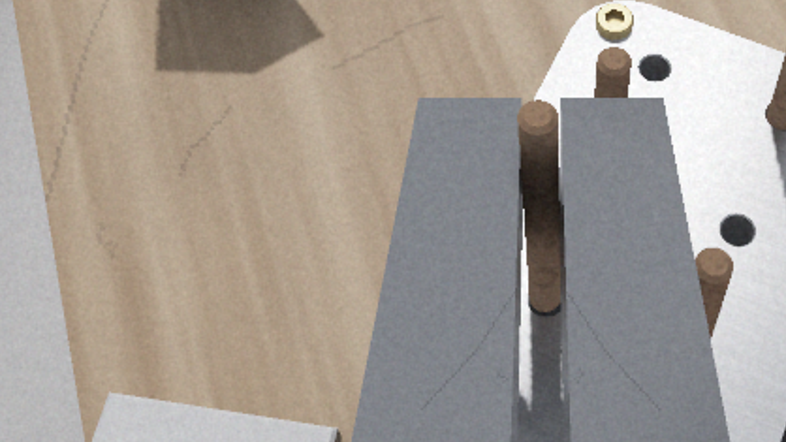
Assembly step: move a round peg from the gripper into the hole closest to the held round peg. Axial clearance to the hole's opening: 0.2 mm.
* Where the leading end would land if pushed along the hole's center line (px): (545, 299)
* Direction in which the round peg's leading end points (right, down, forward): [0.02, 0.60, 0.80]
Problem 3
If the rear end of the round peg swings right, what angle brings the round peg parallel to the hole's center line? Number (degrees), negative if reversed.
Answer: 1
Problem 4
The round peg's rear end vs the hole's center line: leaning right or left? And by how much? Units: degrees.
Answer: Left, 1°
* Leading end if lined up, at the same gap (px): (546, 298)
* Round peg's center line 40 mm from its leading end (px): (538, 137)
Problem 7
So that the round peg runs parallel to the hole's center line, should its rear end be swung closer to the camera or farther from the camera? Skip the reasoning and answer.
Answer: Closer
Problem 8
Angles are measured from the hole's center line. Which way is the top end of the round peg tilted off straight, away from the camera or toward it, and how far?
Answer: Away from the camera, 2 degrees
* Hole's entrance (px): (546, 299)
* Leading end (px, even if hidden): (545, 298)
